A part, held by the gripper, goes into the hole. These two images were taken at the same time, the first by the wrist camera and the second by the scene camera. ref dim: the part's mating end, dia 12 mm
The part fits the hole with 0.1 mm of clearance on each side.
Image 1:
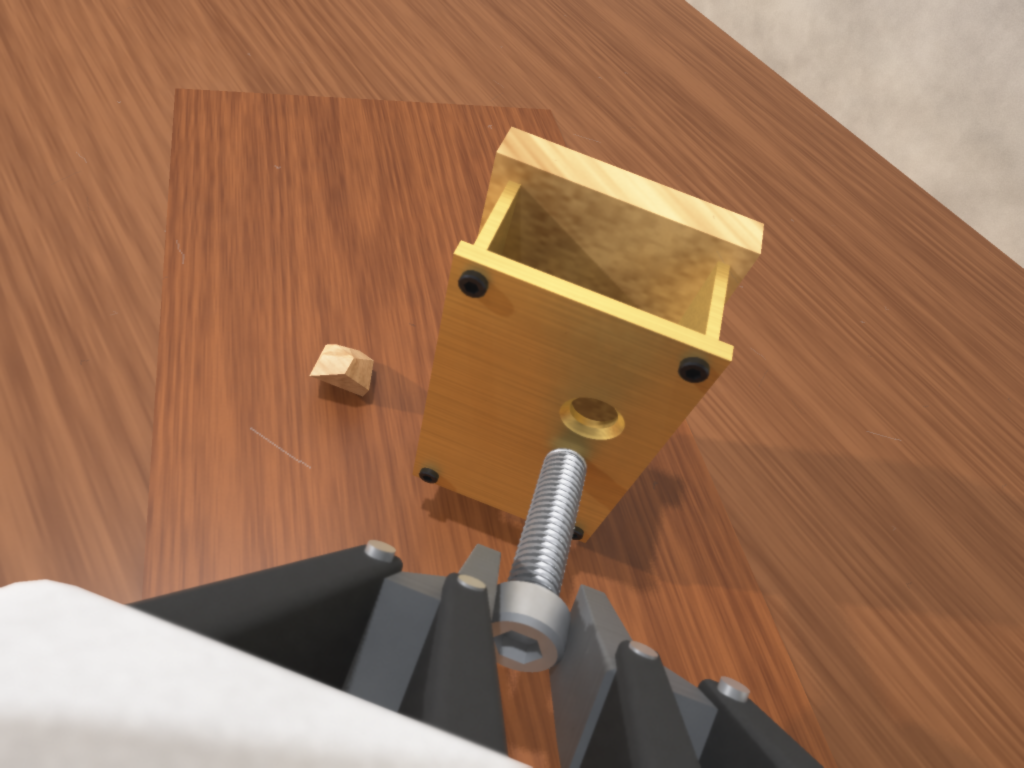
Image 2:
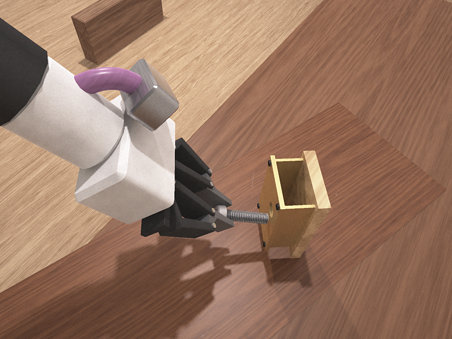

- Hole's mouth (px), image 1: x=591, y=419
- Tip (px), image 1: x=565, y=464
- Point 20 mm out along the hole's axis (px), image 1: x=571, y=487
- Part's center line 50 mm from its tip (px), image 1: x=525, y=619
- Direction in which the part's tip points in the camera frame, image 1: [0.23, -0.55, 0.80]
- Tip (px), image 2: x=266, y=218
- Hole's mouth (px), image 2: x=271, y=209
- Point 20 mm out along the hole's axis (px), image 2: x=251, y=210
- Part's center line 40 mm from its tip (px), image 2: x=231, y=215
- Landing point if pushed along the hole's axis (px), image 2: x=268, y=218
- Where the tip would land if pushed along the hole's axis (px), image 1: x=567, y=459
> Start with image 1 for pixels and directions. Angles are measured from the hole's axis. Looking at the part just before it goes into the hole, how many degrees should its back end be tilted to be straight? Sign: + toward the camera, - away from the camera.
-16°
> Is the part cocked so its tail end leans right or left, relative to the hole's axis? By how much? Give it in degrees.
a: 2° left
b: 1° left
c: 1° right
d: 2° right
d
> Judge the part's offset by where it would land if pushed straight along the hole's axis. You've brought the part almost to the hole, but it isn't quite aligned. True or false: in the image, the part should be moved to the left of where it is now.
False
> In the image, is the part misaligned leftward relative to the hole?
Yes
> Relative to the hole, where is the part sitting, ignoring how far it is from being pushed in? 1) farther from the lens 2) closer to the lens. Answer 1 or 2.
1
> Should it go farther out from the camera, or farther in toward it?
Farther in toward the camera, 20.8 mm.
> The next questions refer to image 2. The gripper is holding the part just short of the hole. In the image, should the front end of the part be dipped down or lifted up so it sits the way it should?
up
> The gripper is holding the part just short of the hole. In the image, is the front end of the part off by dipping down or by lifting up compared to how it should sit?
down
